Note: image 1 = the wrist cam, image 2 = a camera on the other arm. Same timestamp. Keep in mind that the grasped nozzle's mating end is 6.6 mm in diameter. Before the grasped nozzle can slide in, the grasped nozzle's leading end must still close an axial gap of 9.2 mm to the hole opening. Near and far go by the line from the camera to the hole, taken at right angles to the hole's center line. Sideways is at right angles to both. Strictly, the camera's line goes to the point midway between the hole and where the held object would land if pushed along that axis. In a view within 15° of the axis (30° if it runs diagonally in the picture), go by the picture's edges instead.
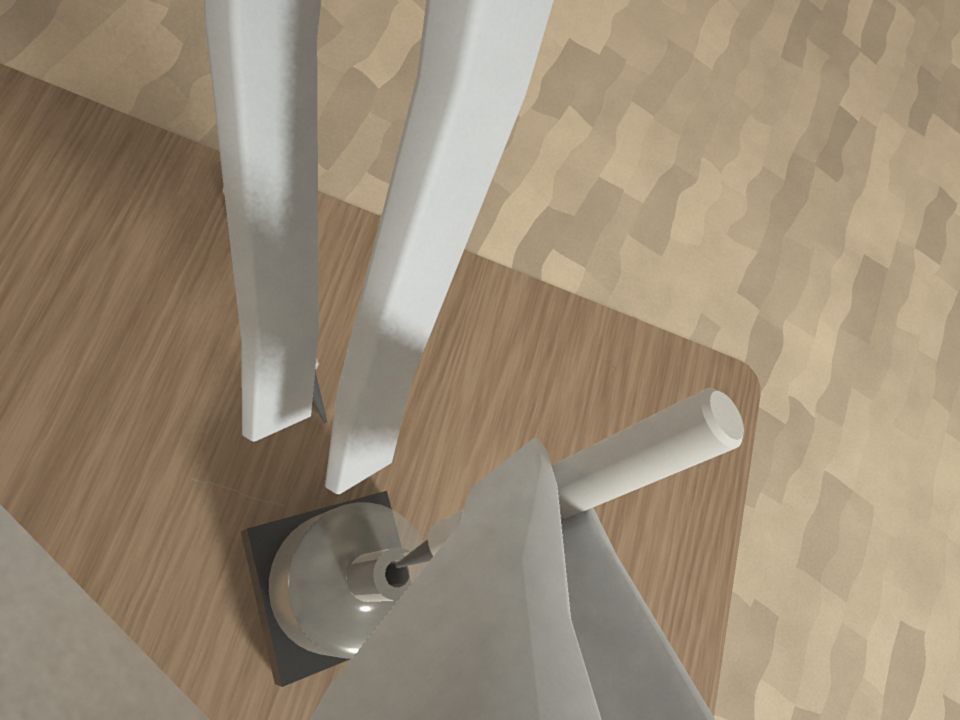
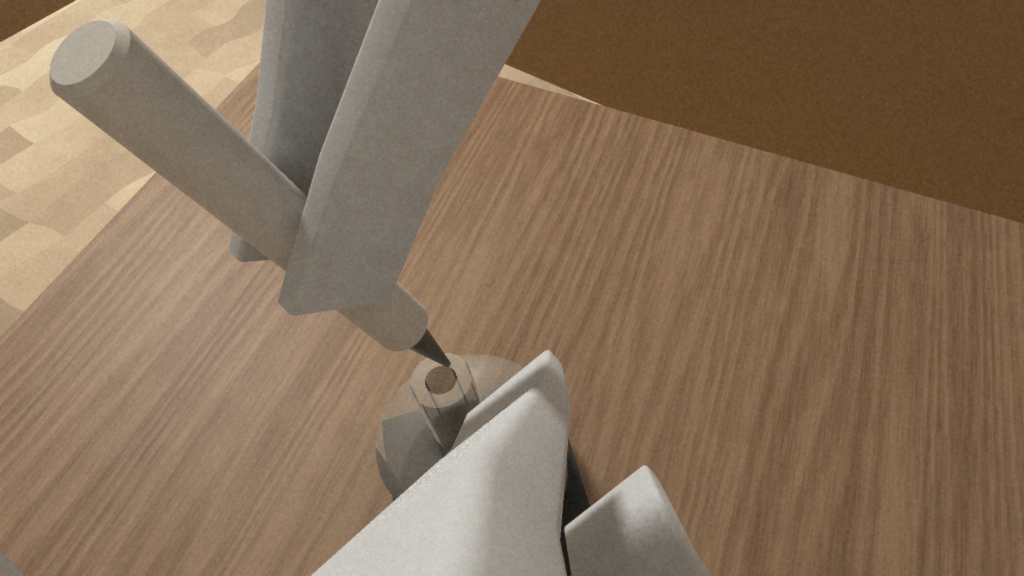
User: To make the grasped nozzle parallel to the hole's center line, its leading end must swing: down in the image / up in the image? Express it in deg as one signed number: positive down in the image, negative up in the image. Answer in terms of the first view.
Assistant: -9.0
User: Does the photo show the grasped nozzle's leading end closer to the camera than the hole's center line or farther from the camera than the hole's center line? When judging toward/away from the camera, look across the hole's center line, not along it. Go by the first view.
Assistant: closer
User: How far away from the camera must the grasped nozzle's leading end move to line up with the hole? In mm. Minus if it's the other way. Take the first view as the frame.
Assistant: +3.5
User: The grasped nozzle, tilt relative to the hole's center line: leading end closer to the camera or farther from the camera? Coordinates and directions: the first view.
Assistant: closer
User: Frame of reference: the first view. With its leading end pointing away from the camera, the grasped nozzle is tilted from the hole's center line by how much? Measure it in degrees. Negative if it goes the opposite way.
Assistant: -10.9
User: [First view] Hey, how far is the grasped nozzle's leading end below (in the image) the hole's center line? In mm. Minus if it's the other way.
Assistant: -2.1
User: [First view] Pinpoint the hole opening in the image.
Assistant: (397, 573)
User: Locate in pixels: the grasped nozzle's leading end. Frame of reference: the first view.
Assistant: (397, 565)
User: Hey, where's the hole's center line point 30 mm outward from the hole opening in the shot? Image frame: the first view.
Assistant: (447, 567)
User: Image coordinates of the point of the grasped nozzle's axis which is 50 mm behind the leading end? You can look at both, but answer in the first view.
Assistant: (528, 505)
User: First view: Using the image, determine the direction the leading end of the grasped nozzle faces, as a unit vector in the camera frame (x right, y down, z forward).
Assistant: [-0.62, 0.43, 0.66]
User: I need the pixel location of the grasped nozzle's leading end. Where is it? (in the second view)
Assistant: (447, 363)
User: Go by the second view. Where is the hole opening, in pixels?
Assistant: (440, 379)
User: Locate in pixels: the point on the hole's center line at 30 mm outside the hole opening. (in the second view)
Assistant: (404, 299)
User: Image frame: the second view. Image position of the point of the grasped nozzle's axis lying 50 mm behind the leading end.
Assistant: (319, 254)
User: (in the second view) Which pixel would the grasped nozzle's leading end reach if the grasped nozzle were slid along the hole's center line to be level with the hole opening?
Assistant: (457, 386)
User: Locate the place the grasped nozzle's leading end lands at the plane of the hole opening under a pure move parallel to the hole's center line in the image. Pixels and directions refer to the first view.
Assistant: (384, 567)
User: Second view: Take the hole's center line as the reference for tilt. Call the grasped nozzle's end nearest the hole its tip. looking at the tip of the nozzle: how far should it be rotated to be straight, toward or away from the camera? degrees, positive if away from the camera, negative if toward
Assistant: -5.0°
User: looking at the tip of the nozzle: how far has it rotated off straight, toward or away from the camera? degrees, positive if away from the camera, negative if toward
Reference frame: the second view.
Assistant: +5.0°
